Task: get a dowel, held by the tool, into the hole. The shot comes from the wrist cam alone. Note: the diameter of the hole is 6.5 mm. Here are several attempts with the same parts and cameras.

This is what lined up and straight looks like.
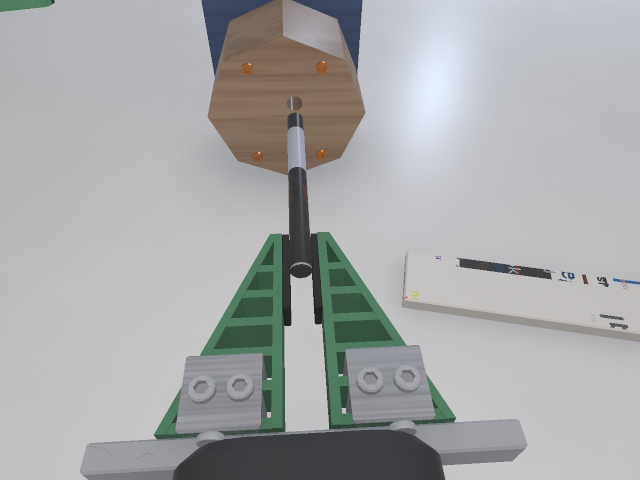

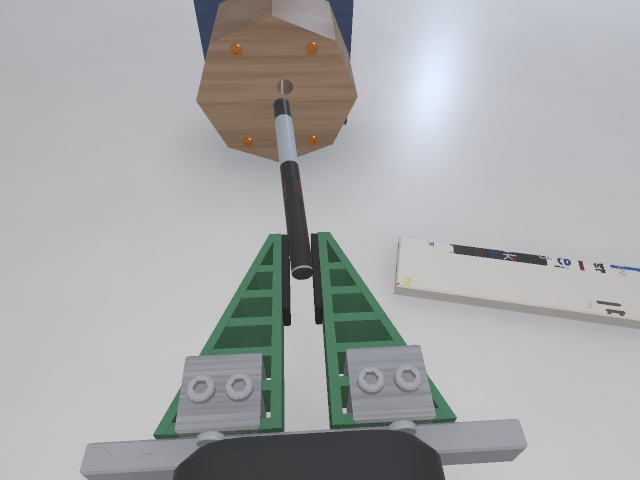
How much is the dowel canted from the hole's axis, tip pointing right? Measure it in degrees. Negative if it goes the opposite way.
-4.4

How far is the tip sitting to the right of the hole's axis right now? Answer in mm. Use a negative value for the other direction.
-1.4

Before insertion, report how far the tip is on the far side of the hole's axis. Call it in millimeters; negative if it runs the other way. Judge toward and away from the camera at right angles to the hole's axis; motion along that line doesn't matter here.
-0.2

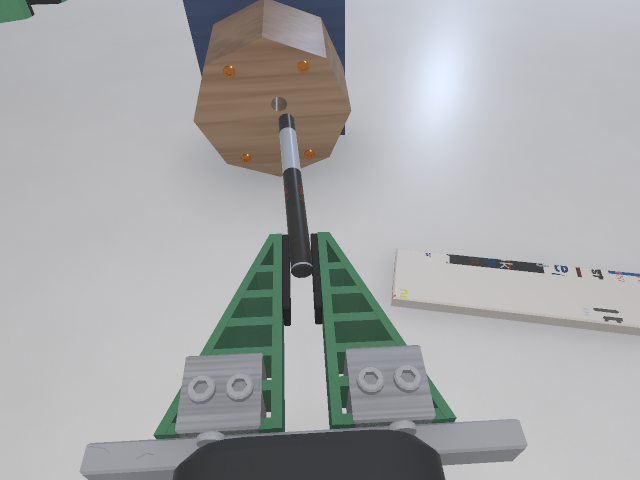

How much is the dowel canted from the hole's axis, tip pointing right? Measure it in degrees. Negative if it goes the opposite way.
-2.9

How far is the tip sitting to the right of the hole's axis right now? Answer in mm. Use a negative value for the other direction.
2.8

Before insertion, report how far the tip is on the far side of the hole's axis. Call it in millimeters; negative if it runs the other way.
0.2

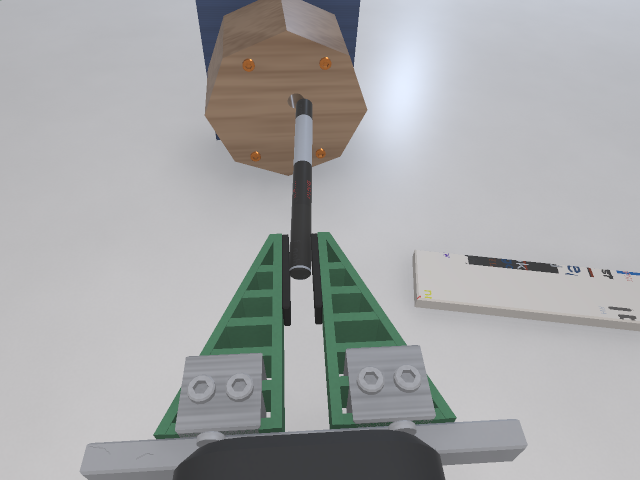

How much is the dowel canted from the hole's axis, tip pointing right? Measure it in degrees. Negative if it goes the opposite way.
7.7

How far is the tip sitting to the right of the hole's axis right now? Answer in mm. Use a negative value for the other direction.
2.9

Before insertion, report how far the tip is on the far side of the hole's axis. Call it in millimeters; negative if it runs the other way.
-2.2

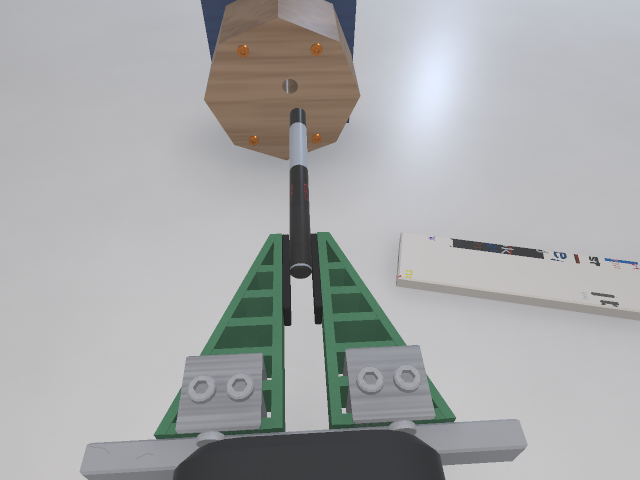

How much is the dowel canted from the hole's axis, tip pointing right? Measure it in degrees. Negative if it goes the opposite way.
0.9

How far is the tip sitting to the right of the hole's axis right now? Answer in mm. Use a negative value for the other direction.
2.6

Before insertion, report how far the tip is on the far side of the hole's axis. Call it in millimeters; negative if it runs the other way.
1.5

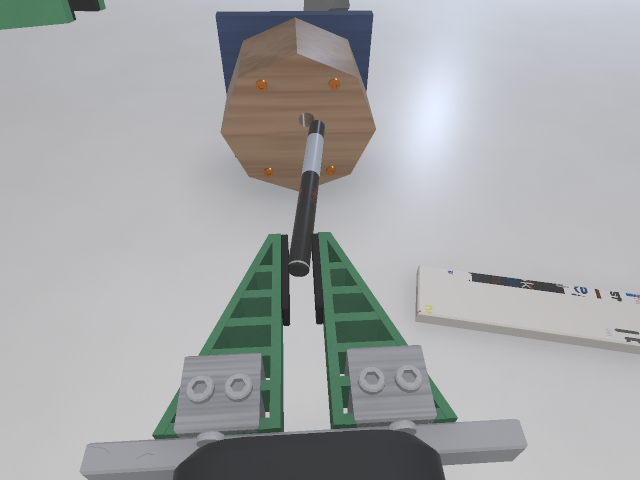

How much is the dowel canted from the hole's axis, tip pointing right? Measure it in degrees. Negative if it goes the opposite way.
7.1

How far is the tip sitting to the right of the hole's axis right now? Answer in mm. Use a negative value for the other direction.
4.0

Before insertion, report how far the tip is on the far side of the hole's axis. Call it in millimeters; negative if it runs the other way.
-1.9

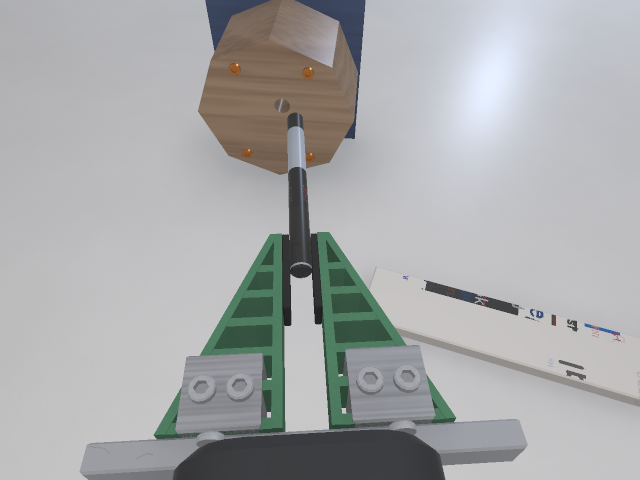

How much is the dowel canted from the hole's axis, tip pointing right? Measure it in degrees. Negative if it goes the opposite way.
-8.0

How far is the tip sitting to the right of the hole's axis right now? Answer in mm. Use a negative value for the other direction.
6.1

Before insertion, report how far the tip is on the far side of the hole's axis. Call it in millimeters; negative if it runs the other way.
-2.5
